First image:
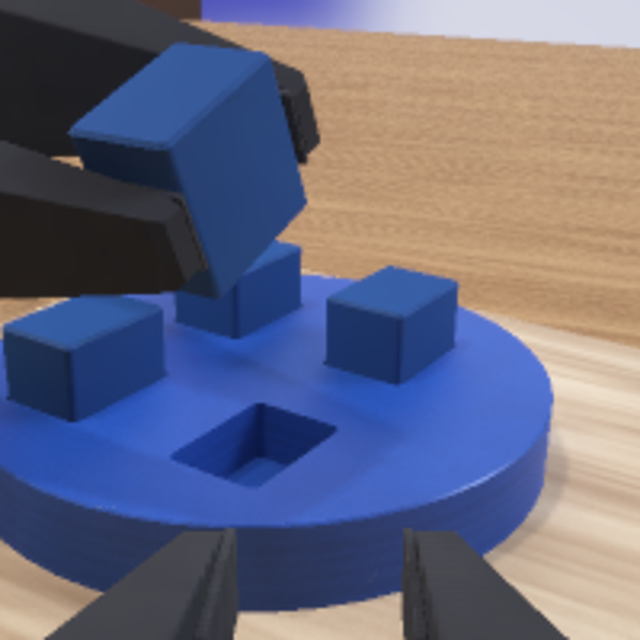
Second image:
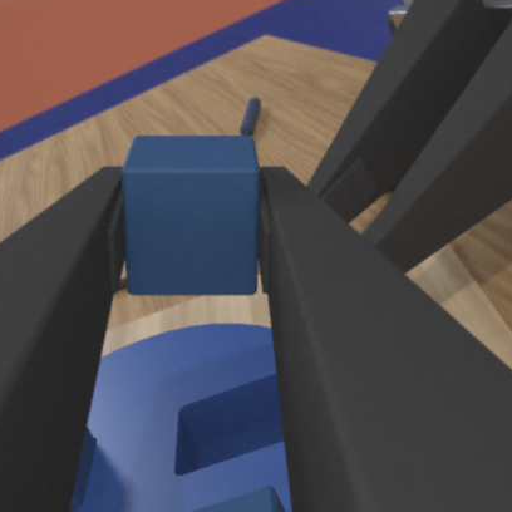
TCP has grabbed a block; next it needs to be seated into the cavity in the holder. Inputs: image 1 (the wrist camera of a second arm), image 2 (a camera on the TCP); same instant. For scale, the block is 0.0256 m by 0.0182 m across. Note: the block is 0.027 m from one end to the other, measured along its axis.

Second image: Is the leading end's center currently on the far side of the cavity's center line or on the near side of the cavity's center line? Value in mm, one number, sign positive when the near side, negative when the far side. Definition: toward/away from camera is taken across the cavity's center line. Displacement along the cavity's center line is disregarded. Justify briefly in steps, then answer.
The second image: leading end at (193,270), cavity at (230,421)
The first image: leading end at (221,241), cavity at (256,442)
Let g be the gap along the axis, d the offset away from the second image's camera, and s the offset to the right in the second image
s ≈ 6.7 mm
In the second image it looks 27.2 mm out along the axis: 0.76 g + 0.65 d - 0.02 s = 27.2
In the first image it looks -5.2 mm across the axis (right is positive): 0.94 d - 0.34 s = -5.2
Solving: g = 38.6 mm, d = -3.1 mm
Answer: +3.1
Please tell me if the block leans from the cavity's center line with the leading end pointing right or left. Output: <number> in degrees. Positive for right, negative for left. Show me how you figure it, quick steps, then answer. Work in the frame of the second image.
Leading end at (193,270)
20 mm back along its center line: (192,181)
If it were straight, that would be at (154,188)
The difference has a component of 36.7 px right
At about 5.04 px/mm, that's 36.7 / 5.04 = 7.3 mm
Its upper end leans asin(7.3 / 20) = 21° that way, so its leading end points left
Answer: -21
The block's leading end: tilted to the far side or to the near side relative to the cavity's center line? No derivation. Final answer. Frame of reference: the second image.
Far side
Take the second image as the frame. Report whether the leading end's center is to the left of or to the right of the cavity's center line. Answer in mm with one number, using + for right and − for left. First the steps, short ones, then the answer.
Leading end at (193,270), cavity at (230,421)
Gap along the axis ≈ 38.6 mm
Pushed straight in, it lands at (261,414)
Its miss has a component of 30.9 px right
Scale that way ≈ 4.62 px/mm
Offset = 30.9 / 4.62 = 6.7 mm
Answer: +6.7
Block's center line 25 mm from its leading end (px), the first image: (173,99)
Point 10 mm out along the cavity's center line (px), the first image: (256,391)
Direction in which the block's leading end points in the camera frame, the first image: [0.18, 0.72, 0.67]
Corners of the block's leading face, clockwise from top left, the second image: (139,248), (249,248), (254,295), (129,295)
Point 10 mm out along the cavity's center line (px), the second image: (213,386)
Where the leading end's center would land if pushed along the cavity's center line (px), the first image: (226,457)
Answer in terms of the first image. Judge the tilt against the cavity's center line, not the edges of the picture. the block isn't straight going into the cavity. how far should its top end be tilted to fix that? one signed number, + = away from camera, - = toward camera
+18°
